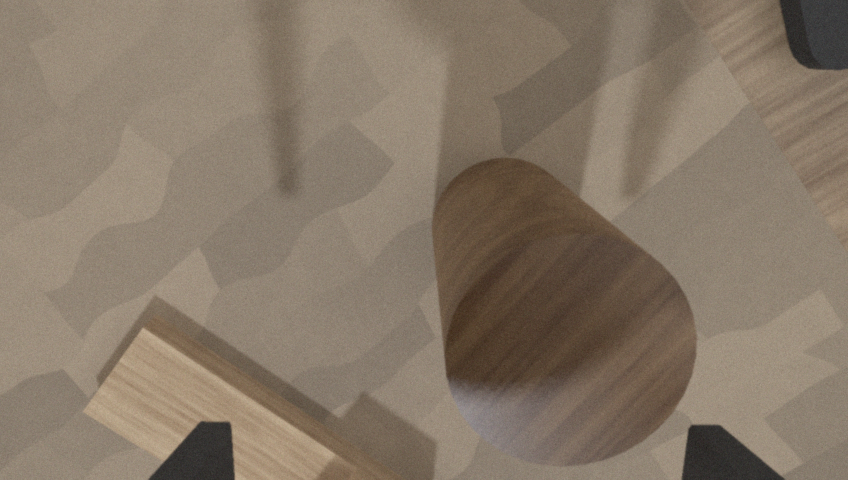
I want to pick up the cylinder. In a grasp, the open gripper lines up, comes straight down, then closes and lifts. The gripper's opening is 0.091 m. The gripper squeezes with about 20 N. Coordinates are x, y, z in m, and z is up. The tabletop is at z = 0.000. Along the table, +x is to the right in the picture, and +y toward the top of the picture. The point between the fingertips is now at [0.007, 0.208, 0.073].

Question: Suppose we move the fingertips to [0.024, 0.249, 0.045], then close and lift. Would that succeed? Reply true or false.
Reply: true

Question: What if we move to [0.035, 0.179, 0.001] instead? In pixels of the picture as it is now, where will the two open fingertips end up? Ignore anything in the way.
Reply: [389, 404] and [673, 406]

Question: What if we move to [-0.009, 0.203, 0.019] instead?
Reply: [227, 360] and [551, 363]
